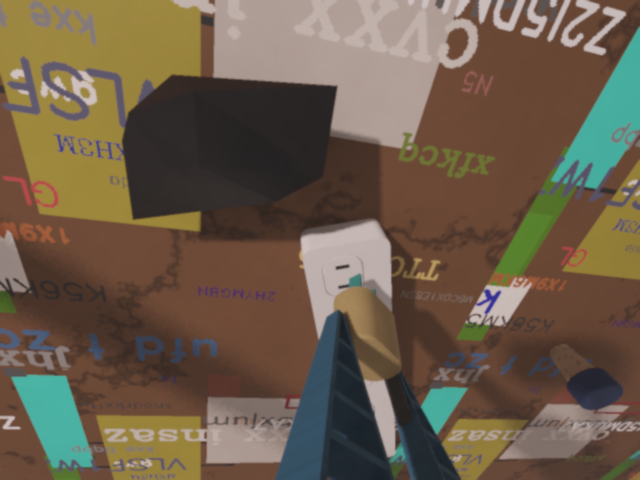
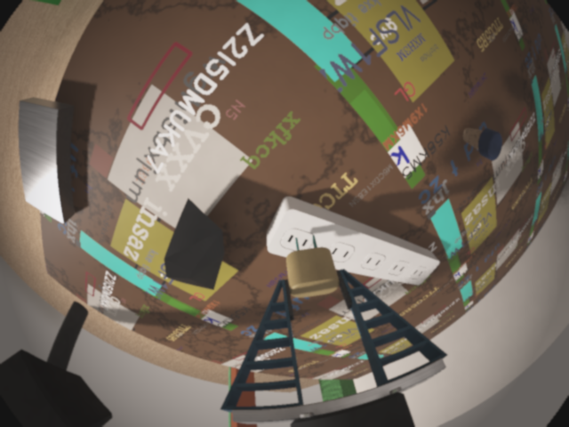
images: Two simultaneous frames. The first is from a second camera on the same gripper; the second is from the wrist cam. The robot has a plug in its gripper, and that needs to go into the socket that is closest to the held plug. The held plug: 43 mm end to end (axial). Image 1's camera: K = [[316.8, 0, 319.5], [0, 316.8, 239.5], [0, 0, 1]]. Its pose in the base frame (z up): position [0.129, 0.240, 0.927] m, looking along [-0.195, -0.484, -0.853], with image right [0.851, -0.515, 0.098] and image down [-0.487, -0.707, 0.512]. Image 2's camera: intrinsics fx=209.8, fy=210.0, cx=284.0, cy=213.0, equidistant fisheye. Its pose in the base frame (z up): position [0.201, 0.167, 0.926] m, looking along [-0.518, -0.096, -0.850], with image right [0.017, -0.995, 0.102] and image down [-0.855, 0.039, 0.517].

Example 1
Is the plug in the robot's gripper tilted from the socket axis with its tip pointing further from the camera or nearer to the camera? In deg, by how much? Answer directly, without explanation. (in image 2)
nearer, 10°

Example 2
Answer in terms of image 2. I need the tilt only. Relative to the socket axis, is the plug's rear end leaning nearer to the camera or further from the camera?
further

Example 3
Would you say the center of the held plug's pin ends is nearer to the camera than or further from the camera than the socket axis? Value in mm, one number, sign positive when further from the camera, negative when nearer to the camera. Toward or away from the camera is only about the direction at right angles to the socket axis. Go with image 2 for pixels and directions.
-6.1

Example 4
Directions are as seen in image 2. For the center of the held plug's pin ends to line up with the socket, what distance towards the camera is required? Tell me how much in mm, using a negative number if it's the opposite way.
-6.1

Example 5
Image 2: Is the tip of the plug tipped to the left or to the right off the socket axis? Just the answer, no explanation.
right

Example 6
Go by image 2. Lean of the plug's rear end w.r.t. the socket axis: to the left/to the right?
left

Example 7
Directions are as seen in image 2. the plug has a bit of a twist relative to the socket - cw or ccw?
ccw

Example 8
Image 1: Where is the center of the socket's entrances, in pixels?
(343, 277)

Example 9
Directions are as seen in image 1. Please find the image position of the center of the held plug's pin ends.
(362, 283)

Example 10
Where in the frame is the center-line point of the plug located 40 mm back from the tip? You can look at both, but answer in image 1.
(367, 354)

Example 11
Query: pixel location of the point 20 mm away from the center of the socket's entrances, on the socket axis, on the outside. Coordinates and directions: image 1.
(350, 303)

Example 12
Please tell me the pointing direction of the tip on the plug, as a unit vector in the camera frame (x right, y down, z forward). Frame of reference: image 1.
[0.06, -0.59, 0.81]

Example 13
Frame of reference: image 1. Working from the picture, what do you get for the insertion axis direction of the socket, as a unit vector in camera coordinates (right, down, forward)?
[-0.10, -0.51, 0.85]

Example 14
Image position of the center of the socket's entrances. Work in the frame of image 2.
(297, 240)

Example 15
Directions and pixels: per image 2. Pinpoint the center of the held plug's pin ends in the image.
(304, 238)

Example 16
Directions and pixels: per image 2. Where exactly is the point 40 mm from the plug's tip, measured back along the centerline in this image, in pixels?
(314, 286)

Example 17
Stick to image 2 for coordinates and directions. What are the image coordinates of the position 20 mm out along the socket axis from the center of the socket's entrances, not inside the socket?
(302, 258)

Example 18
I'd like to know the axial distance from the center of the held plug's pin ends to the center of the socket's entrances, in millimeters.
7.2 mm

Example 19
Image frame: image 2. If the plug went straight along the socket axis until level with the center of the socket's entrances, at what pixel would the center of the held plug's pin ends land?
(303, 233)

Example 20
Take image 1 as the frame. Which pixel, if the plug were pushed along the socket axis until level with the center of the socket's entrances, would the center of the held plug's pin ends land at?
(359, 275)

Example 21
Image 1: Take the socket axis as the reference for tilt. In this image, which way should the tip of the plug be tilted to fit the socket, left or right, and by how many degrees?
Left, 10 degrees
